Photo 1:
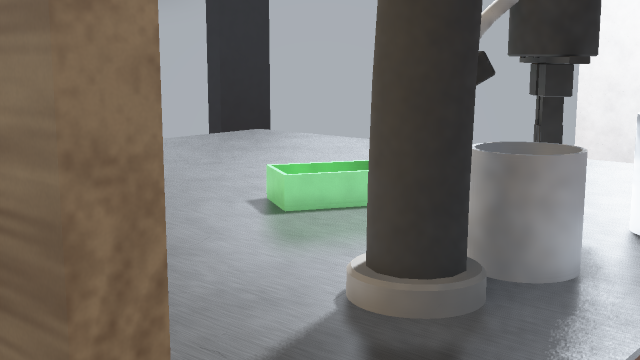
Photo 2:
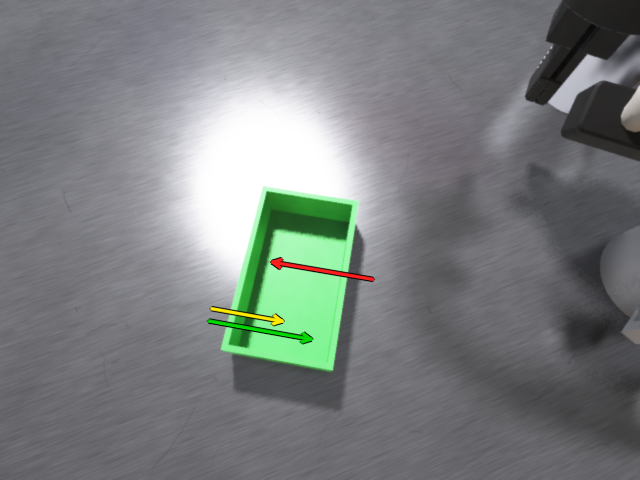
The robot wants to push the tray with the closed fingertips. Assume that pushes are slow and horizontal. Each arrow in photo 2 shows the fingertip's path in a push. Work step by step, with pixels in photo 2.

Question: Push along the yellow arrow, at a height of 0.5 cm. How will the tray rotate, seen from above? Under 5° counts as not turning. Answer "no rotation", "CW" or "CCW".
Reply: Center of mass: [296, 278]
Path: [211, 308] to [281, 321]
Looking along the push, its line passes 3.2 cm right of the center of mass.
Pushing on the right turns it counterclockwise.
Answer: CCW
